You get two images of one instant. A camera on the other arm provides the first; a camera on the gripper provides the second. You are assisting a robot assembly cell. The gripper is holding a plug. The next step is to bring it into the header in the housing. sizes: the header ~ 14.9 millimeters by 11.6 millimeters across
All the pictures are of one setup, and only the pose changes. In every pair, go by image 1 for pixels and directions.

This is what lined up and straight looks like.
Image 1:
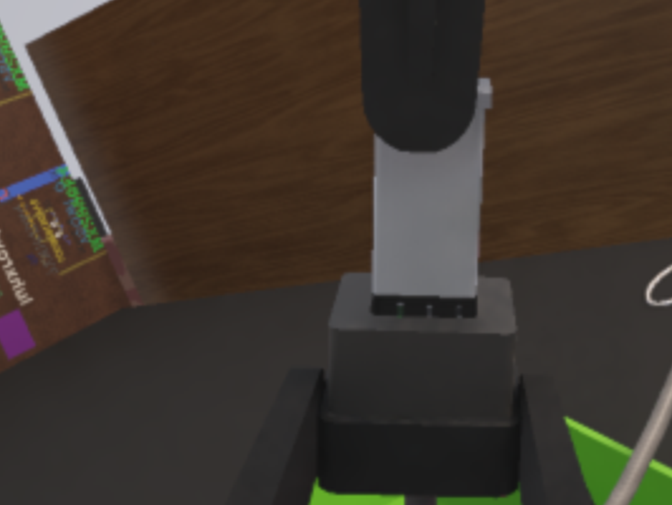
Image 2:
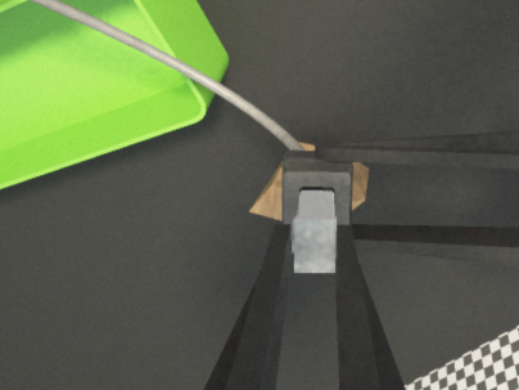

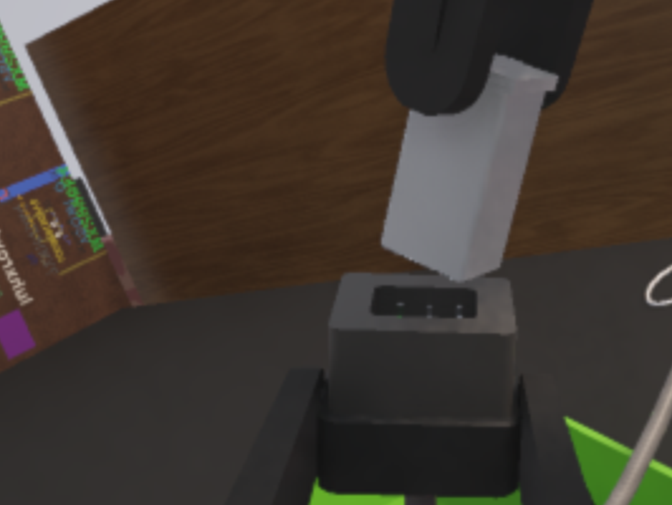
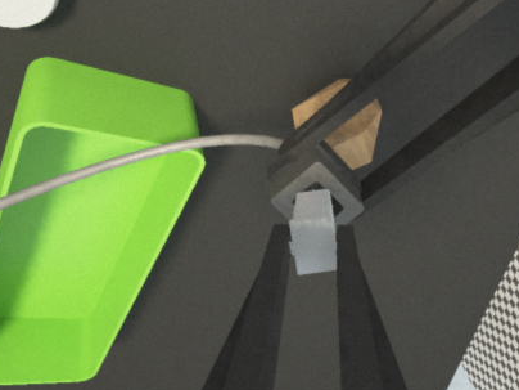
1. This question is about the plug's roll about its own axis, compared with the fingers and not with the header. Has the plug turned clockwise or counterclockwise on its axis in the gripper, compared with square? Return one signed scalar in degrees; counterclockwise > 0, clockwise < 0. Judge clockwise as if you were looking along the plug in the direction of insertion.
9
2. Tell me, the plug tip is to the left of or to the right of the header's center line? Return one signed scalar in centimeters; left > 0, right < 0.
-0.2
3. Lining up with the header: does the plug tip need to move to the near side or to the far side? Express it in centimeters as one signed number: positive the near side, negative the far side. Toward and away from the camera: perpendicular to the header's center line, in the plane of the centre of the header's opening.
0.0
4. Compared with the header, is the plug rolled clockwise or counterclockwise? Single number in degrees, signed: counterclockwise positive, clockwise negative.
-33
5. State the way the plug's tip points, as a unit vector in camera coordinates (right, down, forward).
[-0.24, 0.92, 0.31]
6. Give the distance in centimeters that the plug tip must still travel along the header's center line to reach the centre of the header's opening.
0.7 cm

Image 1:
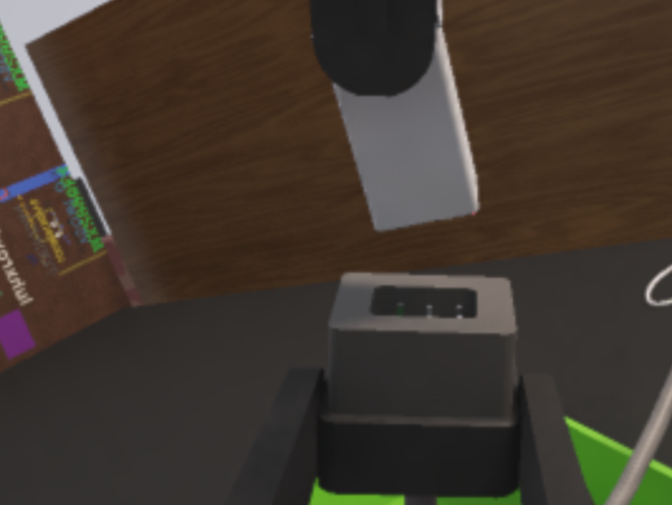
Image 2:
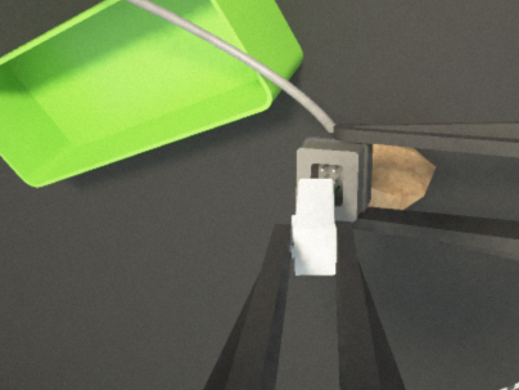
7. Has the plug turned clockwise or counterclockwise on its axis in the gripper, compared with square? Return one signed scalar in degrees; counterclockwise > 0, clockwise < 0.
2
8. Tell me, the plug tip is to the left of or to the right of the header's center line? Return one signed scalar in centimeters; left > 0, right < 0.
0.0
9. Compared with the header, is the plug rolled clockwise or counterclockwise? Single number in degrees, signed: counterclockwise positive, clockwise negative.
0
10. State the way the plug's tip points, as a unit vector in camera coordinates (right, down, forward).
[0.19, 0.84, 0.51]
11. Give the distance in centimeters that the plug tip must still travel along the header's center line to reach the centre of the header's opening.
1.4 cm

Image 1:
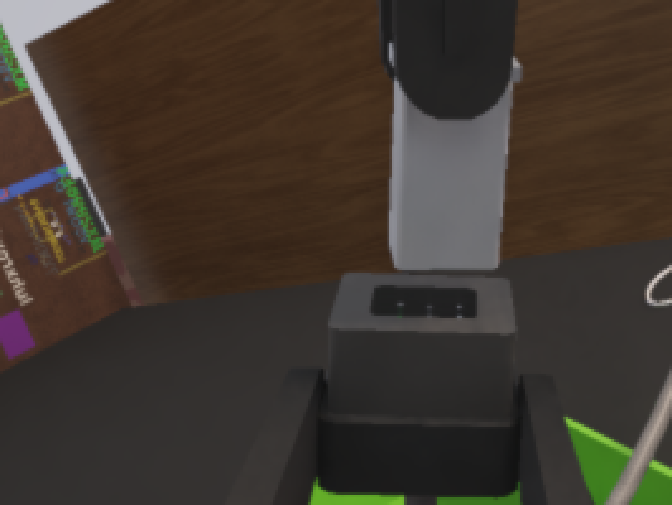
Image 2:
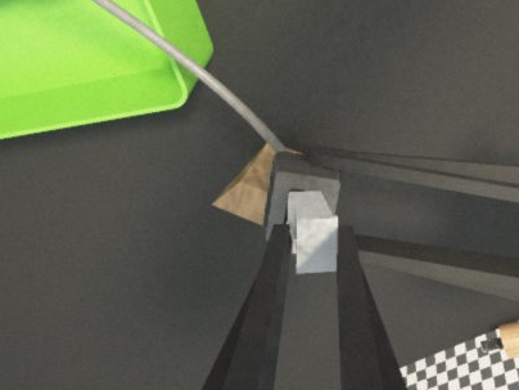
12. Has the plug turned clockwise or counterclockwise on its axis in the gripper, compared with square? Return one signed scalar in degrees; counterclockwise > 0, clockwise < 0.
0
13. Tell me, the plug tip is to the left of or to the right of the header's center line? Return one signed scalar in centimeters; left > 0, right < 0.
-0.2
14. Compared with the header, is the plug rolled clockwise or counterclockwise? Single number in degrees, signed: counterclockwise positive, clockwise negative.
9
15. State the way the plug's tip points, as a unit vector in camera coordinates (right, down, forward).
[-0.07, 0.93, 0.37]
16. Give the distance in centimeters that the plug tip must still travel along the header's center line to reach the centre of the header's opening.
0.7 cm

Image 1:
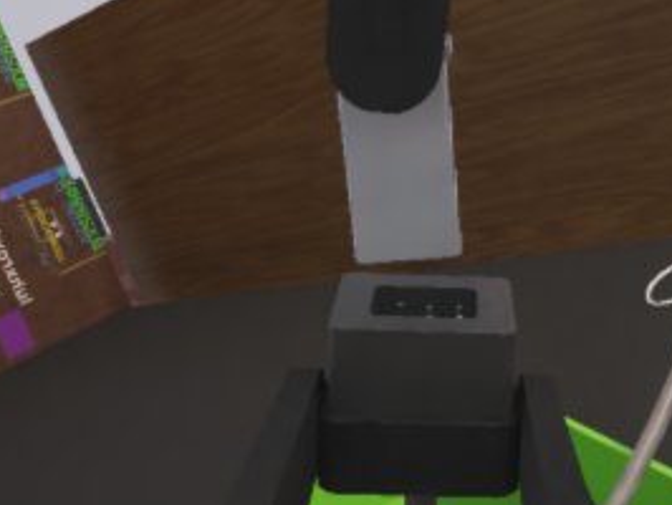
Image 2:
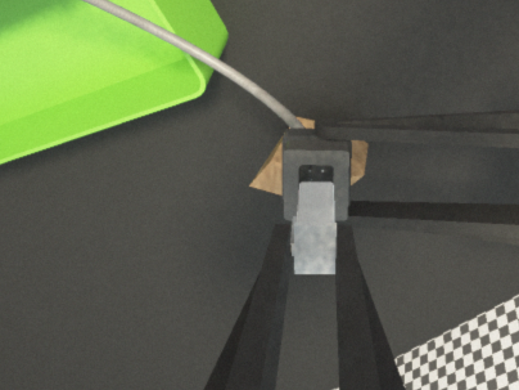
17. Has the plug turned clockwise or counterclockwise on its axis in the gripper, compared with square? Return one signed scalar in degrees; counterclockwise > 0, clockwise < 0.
0
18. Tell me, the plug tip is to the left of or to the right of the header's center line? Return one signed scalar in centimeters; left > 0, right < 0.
0.2
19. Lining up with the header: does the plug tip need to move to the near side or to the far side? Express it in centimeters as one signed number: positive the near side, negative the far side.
0.0
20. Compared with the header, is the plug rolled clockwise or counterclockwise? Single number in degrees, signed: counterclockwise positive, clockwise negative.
0
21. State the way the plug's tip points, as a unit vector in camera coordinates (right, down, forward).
[0.06, 0.95, 0.30]
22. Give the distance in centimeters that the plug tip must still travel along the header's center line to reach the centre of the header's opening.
0.8 cm

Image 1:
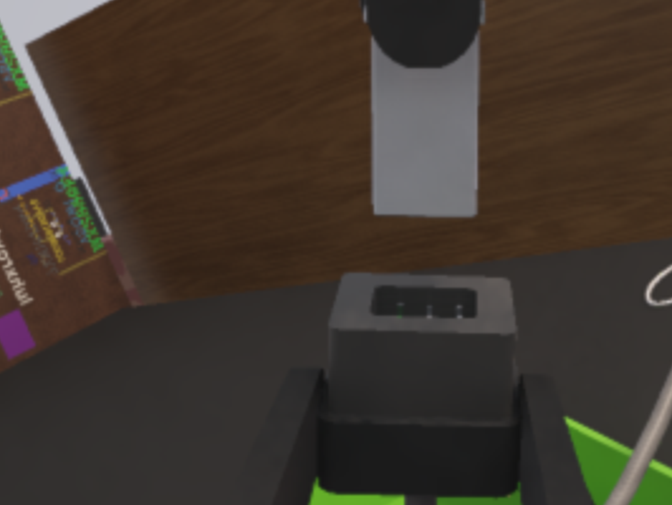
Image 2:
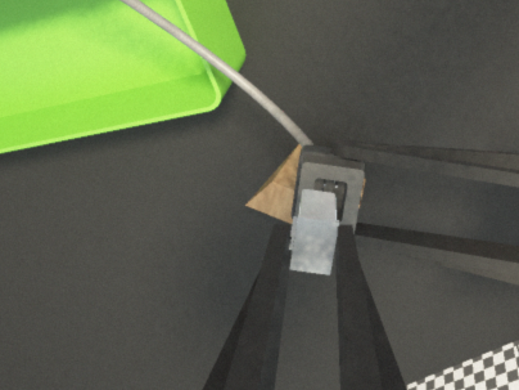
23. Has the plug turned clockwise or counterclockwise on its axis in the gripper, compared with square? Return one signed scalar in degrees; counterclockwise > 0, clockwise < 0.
-8
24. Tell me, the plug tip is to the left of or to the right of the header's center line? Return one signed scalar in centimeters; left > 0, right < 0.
0.0
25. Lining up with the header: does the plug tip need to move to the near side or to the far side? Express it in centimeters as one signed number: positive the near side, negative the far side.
0.4
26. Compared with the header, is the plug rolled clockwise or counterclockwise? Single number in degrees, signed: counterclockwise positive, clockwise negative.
0
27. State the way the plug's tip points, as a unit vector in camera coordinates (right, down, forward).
[-0.02, 0.96, 0.29]
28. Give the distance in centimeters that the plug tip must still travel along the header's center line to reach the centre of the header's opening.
1.3 cm
